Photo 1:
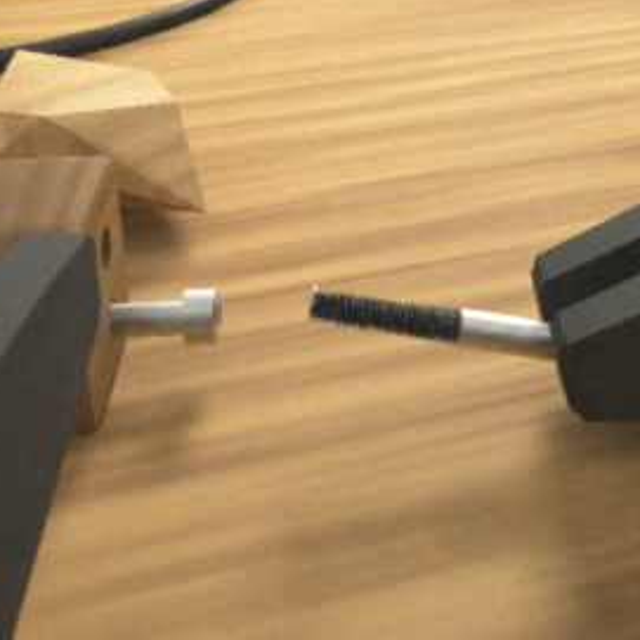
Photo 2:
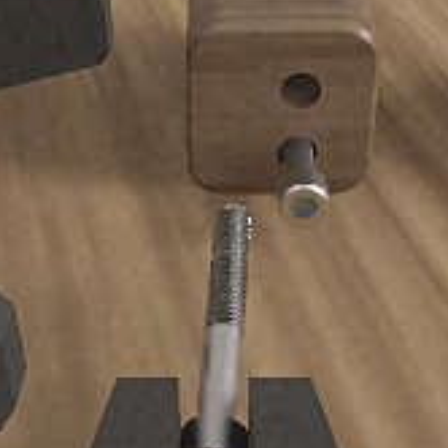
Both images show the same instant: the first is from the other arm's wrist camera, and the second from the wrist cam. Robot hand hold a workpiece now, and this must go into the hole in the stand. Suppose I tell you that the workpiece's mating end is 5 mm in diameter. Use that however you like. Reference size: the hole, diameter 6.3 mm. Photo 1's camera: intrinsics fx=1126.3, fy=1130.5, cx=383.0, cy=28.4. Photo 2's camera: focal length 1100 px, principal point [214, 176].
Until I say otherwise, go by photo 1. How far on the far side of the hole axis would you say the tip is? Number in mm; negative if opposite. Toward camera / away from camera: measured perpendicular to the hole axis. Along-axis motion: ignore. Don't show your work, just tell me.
-8
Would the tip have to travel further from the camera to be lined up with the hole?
yes
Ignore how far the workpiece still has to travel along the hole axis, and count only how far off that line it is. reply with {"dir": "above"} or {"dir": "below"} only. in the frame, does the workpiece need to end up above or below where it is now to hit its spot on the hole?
{"dir": "above"}
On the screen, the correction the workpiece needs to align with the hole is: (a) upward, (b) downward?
(a) upward
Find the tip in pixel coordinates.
[310, 304]
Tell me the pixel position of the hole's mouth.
[105, 250]
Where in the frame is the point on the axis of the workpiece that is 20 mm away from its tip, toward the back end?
[459, 327]
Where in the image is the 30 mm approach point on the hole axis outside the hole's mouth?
[322, 240]
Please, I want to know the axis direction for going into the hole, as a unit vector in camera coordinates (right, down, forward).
[-1.00, 0.04, -0.04]
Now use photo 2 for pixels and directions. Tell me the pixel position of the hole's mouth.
[300, 91]
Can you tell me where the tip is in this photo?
[233, 216]
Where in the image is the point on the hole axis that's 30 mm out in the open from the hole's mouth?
[315, 204]
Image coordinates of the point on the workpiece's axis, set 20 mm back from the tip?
[223, 336]
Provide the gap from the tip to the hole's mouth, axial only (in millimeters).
28
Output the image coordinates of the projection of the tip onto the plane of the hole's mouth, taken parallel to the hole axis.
[230, 109]
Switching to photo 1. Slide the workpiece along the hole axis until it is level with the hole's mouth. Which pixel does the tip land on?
[93, 314]
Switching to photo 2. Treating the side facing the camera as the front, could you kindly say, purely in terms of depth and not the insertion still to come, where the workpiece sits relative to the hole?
Behind it
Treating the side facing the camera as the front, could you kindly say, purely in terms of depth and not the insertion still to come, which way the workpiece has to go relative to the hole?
Toward the front
